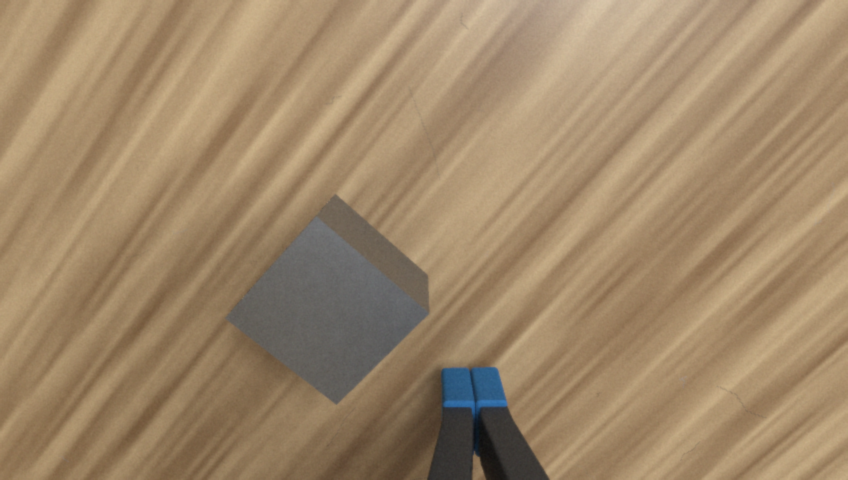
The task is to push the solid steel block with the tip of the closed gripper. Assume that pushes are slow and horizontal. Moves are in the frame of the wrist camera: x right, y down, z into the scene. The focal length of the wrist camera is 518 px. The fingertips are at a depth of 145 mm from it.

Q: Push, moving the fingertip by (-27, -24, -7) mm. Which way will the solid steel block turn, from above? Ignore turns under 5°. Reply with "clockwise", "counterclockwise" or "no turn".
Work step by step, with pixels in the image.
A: The push goes from (469, 392) to (369, 309).
In the image, it goes mostly left.
The center of mass is at (335, 294). Projected to the push's height, it's at (340, 284).
The push's line passes through the center of mass.
Pushing left, through the center of mass, slides it with almost no turn.
Answer: no turn
